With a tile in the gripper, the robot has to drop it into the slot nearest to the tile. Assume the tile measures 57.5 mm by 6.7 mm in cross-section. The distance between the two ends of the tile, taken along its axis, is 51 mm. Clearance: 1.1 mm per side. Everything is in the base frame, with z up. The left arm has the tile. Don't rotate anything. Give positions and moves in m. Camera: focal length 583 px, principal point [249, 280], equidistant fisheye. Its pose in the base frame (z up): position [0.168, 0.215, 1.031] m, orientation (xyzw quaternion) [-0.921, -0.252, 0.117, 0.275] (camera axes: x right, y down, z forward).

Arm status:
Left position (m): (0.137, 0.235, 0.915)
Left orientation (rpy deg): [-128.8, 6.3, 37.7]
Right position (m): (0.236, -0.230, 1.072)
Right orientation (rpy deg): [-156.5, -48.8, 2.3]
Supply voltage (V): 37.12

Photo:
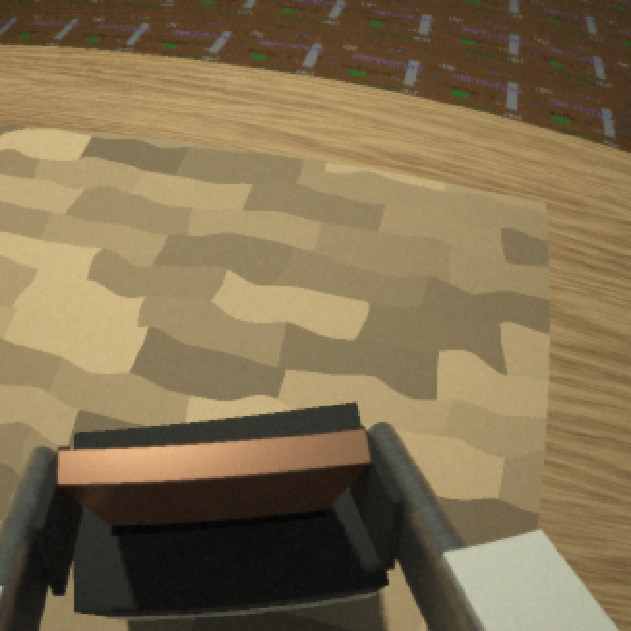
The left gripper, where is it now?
(0.137, 0.235, 0.915)
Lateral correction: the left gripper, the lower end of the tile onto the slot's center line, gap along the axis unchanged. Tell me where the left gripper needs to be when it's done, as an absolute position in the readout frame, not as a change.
(0.137, 0.234, 0.915)
